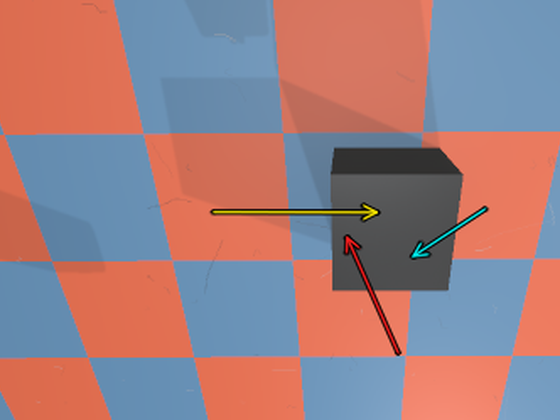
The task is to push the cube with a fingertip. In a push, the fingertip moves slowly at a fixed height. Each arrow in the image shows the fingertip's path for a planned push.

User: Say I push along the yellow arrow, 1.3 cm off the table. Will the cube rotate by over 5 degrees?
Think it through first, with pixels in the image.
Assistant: The push goes from (213, 212) to (376, 212).
In the image, it goes mostly right.
The center of mass is at (388, 216). Projected to the push's height, it's at (387, 212).
The push's line passes through the center of mass.
Pushing right, through the center of mass, slides it with almost no turn.
Answer: No
